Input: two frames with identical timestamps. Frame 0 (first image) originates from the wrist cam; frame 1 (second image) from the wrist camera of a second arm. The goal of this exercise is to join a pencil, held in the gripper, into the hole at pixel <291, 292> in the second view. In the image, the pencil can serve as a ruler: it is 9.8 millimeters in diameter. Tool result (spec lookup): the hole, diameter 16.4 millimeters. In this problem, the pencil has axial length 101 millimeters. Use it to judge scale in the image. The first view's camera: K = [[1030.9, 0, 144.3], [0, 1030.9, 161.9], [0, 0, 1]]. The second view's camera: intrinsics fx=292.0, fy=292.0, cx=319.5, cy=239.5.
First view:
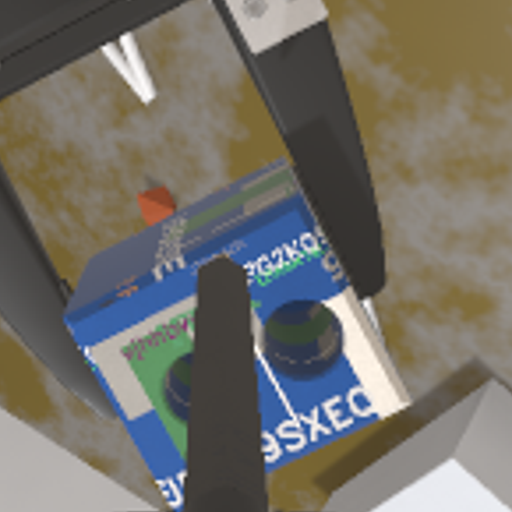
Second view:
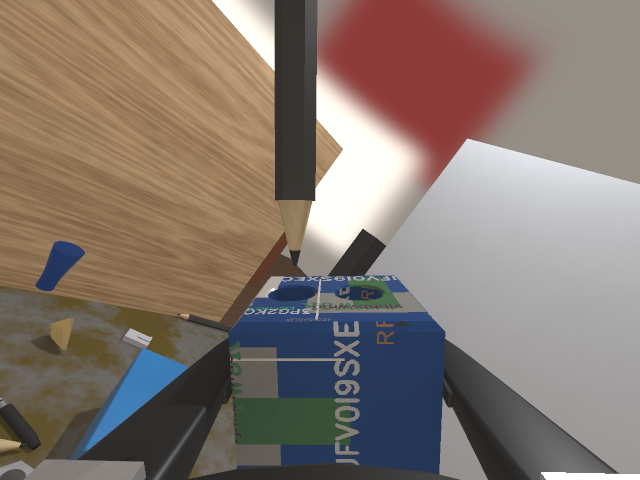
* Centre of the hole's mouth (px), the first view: (303, 339)
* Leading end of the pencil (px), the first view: (221, 254)
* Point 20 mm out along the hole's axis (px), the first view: (313, 375)
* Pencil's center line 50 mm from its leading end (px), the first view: (223, 362)
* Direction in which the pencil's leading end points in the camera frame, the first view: [0.07, -0.21, 0.98]
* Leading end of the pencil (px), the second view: (294, 265)
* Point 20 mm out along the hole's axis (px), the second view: (289, 234)
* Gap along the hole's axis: 0.0155 m
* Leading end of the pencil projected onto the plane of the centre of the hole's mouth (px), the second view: (296, 325)
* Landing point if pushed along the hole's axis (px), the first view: (221, 235)

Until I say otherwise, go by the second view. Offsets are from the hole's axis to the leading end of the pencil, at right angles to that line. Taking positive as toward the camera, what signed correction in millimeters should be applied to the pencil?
-27.2 mm

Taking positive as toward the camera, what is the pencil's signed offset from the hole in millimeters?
+27.2 mm

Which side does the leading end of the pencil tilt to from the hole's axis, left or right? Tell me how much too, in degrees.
Left, 2 deg

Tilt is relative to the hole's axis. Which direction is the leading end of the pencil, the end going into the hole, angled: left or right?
left

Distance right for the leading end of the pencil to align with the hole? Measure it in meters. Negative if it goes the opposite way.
-0.0011

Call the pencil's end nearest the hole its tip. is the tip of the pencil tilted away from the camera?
no

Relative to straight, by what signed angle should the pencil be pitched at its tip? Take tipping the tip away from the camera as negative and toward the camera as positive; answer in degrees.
-2°

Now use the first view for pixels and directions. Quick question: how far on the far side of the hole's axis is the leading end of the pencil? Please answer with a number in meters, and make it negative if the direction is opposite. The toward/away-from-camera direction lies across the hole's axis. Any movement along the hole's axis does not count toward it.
-0.0240

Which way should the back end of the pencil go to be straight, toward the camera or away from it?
Toward the camera, by 3°.

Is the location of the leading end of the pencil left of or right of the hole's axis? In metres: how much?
Left, 0.0128 m

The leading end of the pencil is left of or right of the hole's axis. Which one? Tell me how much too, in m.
Left, 0.0128 m
